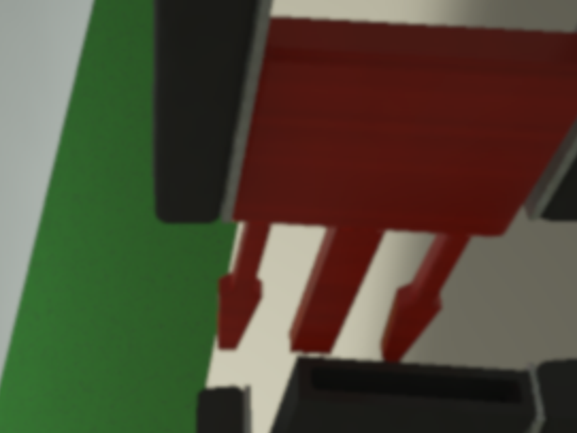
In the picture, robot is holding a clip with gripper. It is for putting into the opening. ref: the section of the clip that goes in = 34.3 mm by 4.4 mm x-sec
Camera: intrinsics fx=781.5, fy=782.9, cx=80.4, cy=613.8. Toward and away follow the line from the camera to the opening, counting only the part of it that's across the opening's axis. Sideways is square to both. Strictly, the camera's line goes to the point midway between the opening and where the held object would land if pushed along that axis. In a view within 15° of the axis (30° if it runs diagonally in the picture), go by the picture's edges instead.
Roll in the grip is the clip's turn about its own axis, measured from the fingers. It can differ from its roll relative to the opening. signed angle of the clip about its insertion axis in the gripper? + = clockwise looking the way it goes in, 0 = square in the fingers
+4°

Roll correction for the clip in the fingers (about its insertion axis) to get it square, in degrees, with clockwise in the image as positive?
-4°

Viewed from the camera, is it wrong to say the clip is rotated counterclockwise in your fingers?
Yes

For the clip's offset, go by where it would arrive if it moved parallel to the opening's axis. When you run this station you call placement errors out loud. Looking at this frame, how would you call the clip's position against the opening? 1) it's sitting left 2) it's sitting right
1

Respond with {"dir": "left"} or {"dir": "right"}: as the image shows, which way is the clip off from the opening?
{"dir": "left"}
